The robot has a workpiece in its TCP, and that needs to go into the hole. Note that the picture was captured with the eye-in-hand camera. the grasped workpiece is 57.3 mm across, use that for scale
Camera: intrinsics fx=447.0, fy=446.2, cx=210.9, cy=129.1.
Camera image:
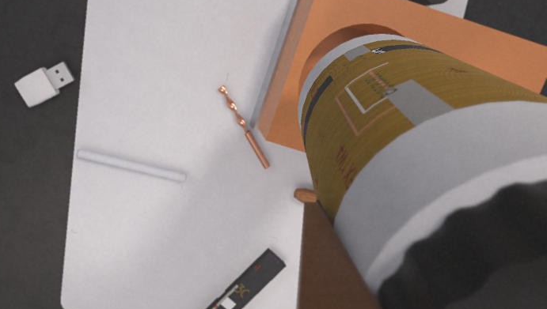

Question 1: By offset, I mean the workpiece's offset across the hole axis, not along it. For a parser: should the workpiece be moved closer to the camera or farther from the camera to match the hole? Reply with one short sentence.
It should be moved farther from the camera.
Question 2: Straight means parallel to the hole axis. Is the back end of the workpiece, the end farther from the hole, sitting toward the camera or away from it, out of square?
Toward the camera
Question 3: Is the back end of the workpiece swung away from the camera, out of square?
No
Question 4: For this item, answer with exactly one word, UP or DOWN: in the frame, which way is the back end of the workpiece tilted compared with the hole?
DOWN
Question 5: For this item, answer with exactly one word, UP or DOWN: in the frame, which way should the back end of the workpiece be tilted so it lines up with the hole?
UP
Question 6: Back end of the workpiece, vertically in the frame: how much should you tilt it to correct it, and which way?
10°, up
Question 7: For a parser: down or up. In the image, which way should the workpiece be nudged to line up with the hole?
up
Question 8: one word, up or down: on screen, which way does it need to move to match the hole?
up
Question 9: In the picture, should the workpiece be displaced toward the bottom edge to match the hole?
No
